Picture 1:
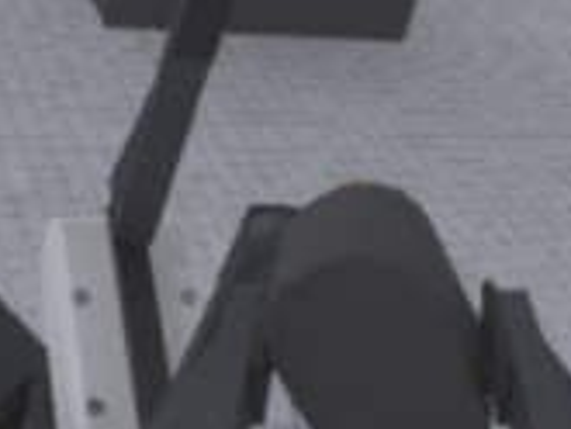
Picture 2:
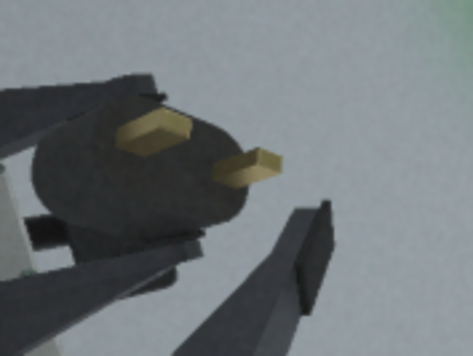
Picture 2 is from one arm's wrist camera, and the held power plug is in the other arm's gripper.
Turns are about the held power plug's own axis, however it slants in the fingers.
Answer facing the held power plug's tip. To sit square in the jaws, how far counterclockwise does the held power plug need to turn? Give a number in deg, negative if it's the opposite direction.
27
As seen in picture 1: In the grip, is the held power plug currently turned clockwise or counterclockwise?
Counterclockwise
